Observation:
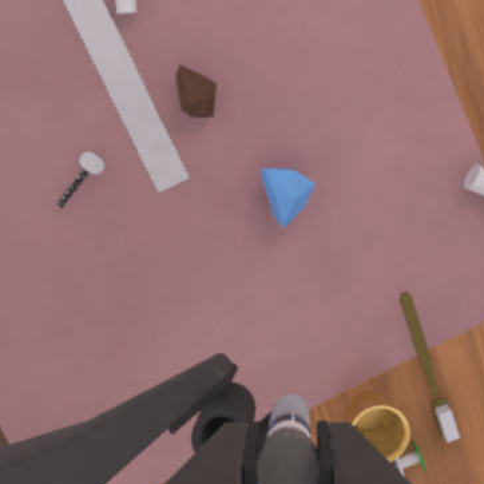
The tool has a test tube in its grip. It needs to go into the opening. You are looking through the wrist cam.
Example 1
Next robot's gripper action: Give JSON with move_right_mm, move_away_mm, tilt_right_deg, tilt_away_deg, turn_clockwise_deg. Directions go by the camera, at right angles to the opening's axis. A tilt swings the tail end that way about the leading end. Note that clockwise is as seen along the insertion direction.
{"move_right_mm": -16.0, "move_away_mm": 9.5, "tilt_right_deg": 1, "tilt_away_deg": 4, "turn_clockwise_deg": 0}
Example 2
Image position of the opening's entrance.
(220, 438)
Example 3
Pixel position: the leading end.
(290, 413)
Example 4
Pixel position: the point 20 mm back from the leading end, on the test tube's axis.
(289, 435)
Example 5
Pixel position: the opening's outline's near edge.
(224, 418)
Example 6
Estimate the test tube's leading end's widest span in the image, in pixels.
36 px
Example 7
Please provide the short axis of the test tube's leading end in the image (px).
34 px
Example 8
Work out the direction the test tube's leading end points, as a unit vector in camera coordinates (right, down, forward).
[0.00, 0.14, 0.99]
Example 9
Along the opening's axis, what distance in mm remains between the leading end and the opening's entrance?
2.5 mm
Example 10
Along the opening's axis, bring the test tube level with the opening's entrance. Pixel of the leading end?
(290, 410)
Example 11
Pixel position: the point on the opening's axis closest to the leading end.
(219, 441)
